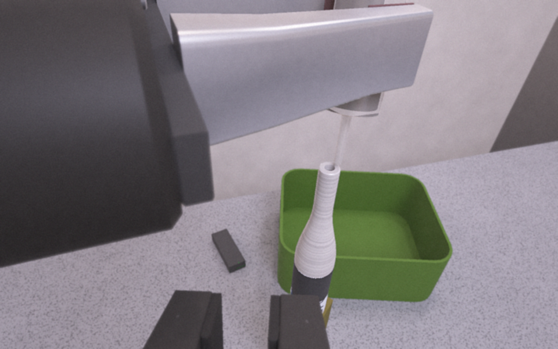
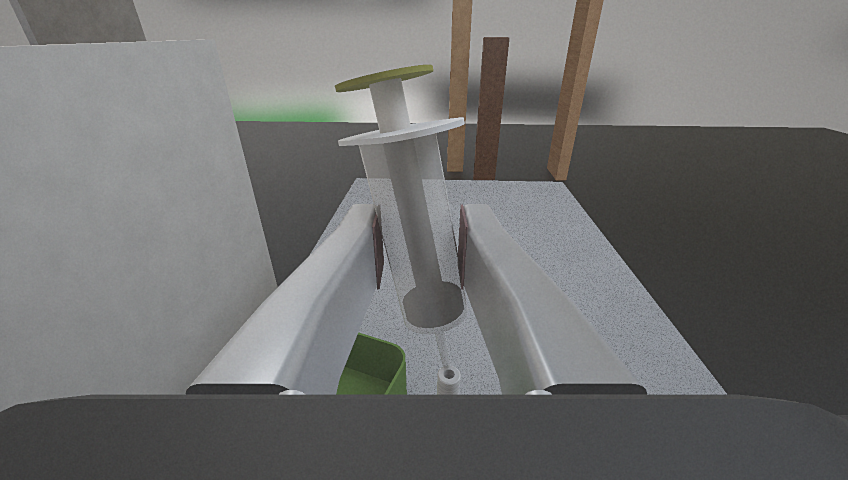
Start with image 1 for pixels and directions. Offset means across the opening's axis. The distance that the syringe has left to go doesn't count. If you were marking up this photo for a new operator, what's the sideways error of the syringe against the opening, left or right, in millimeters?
Right, 3 mm

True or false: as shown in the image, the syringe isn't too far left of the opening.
True

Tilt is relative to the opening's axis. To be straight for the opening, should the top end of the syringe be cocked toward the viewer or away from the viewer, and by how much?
Toward the viewer, 14°

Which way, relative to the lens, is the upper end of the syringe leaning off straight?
Away from the lens

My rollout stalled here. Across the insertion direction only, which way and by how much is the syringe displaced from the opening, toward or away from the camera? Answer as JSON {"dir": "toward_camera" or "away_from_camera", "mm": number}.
{"dir": "away_from_camera", "mm": 2}

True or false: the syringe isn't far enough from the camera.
False

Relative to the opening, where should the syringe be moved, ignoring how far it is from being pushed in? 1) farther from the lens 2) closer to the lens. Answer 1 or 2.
2
